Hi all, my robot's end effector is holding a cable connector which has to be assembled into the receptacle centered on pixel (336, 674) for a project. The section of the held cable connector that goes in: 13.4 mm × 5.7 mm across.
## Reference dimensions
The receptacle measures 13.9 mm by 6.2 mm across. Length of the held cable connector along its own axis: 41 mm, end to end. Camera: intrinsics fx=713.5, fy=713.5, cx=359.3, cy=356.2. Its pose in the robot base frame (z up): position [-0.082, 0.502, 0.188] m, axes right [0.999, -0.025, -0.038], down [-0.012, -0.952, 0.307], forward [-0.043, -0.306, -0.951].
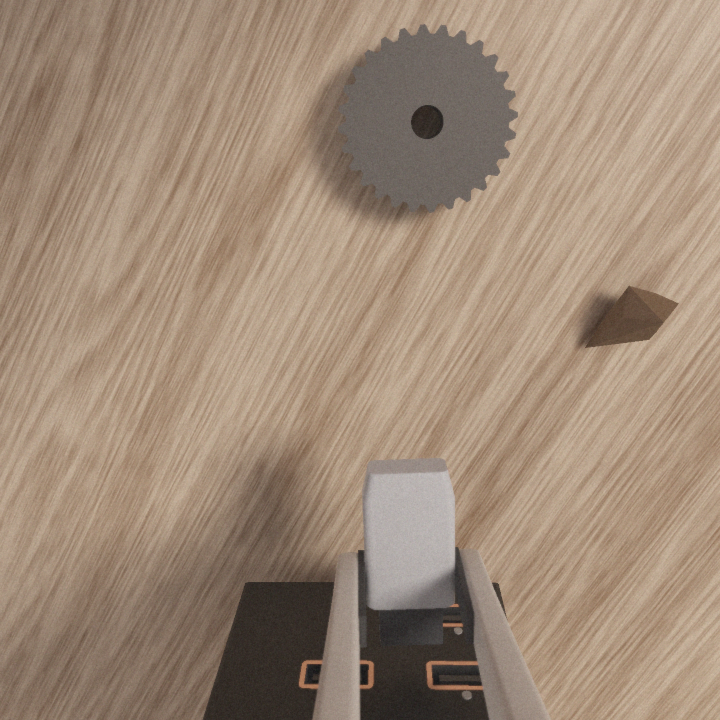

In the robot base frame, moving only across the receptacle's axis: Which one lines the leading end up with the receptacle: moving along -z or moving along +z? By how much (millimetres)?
2.4 mm +z
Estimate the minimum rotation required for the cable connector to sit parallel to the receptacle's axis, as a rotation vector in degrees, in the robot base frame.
[3, 0, -1]
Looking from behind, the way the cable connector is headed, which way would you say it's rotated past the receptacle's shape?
Counterclockwise.
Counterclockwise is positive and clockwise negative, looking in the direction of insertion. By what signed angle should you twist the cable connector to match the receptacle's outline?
-2°
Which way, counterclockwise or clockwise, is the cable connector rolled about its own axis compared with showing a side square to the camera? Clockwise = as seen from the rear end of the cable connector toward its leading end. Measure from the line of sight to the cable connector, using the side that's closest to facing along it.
counterclockwise
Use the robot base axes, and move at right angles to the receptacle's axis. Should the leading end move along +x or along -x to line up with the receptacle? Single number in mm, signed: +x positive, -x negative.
-16.3
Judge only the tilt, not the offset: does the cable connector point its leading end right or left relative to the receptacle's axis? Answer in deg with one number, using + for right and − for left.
+1
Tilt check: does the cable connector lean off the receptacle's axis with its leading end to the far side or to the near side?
near side
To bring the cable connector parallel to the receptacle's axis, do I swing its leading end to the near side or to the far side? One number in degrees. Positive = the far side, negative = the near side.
+3
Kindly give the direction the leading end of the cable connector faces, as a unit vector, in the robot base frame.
[0.01, -1.00, 0.05]
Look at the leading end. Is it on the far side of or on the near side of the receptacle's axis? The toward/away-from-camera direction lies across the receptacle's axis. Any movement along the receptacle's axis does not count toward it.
far side
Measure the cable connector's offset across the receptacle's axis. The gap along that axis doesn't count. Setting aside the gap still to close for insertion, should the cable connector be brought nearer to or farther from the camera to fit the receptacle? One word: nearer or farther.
nearer
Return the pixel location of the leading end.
[410, 637]
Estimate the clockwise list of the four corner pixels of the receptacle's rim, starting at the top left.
[306, 663], [368, 664], [368, 685], [303, 684]
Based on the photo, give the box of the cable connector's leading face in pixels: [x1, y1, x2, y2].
[379, 628, 443, 647]
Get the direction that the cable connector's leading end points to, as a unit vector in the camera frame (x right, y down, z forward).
[0.04, 0.96, 0.26]
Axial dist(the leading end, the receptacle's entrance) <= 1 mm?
no
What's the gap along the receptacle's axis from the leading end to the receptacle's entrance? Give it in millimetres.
7.9 mm
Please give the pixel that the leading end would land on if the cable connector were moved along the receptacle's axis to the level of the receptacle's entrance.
[410, 666]
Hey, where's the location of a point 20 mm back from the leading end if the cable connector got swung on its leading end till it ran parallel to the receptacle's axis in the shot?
[410, 558]
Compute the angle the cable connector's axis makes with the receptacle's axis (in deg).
3
